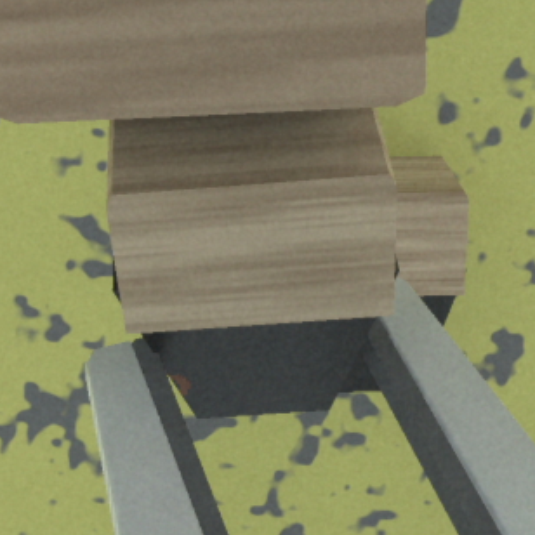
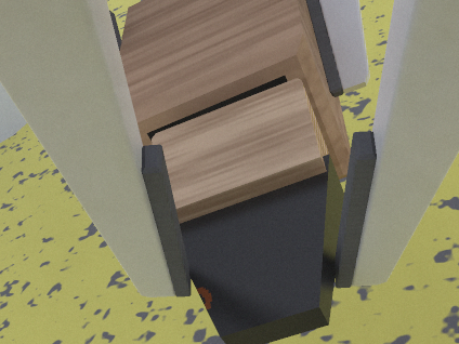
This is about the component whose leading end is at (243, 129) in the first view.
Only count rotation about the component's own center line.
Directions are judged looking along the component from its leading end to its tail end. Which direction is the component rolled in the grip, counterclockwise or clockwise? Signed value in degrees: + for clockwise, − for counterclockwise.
17.7

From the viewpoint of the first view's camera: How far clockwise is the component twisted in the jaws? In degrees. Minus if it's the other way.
17.7

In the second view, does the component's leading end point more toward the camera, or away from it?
away

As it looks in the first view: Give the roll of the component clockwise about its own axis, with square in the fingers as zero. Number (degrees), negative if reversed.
17.7
